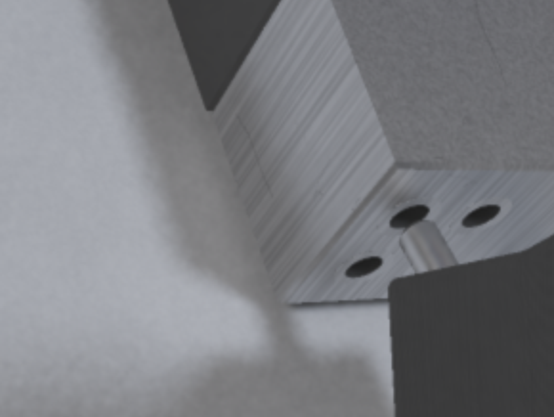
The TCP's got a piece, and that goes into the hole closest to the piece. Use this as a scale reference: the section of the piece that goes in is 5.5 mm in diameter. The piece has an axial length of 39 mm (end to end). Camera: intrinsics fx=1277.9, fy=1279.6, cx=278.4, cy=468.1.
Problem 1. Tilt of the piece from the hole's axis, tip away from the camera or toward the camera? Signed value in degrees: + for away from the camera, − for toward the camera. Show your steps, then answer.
If it were straight, the piece would be seen about 65° from end-on
It's seen about 62° from end-on
Its back end leans 65 - 62 = 3° toward the camera, so its tip points away from the camera
=> 3

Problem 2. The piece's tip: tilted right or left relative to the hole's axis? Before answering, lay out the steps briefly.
Tip at [414, 229]
10 mm back along its center line: [448, 288]
If it were straight, that would be at [440, 294]
The difference has a component of 9.7 px right
At about 7.78 px/mm, that's 9.7 / 7.78 = 1.2 mm
Its back end leans asin(1.2 / 10) = 7° that way, so its tip points left
=> left

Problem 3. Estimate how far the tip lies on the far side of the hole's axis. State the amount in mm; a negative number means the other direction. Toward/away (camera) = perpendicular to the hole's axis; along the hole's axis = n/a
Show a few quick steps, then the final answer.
Tip at [414, 229], hole at [409, 216]
Gap along the axis ≈ 2.1 mm
Pushed straight in, it lands at [409, 216]
Its miss has a component of 0.1 px toward the camera
Scale that way ≈ 3.32 px/mm
Offset = 0.1 / 3.32 = 0.0 mm
=> 0.0

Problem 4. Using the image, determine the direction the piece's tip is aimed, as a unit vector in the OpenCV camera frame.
[-0.40, -0.84, 0.37]

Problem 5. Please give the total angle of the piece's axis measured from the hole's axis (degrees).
8 degrees
